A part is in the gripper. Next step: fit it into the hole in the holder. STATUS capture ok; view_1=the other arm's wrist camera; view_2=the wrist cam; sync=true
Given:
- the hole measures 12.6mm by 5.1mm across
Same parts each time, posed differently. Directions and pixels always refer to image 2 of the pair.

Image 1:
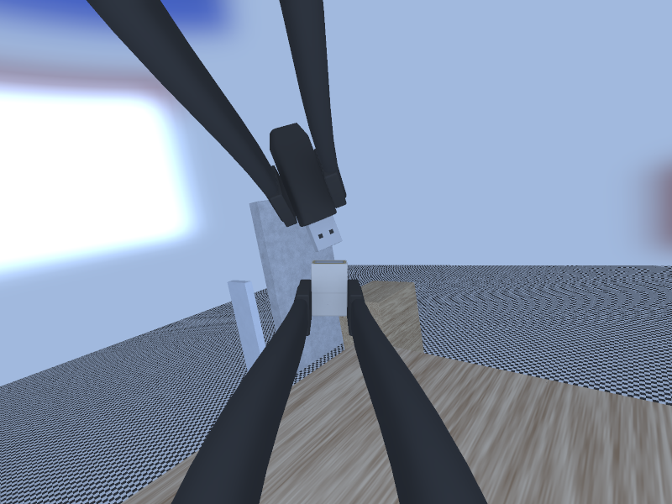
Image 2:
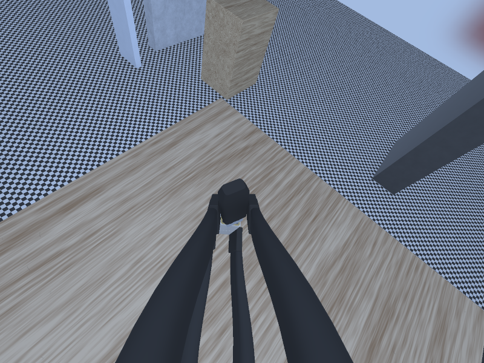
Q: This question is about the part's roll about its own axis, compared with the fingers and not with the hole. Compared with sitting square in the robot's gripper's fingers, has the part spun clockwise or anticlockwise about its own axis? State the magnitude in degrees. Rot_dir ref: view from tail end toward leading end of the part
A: 24° anticlockwise
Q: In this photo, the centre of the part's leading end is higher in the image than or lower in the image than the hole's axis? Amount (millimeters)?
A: 3.4 mm lower
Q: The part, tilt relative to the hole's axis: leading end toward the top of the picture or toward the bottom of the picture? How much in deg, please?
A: 1° down

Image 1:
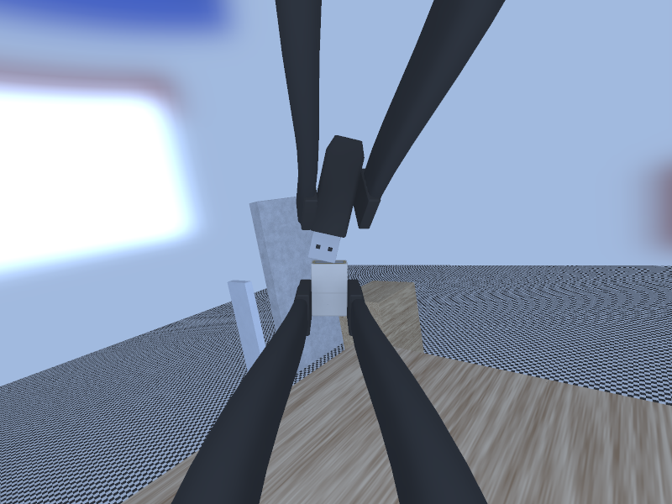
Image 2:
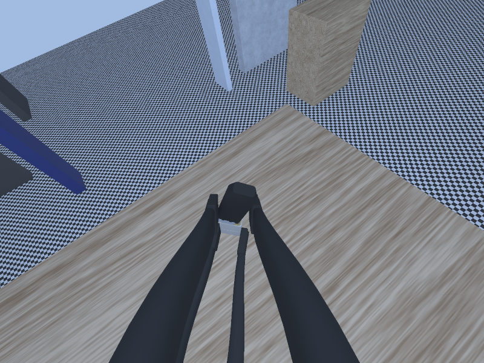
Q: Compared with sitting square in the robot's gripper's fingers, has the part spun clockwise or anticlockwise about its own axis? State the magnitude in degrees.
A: 11° clockwise
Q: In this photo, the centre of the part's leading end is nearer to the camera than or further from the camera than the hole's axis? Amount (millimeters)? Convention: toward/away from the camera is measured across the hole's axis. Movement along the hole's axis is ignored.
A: 0.9 mm nearer
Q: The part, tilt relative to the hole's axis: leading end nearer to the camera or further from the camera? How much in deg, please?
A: 3° further
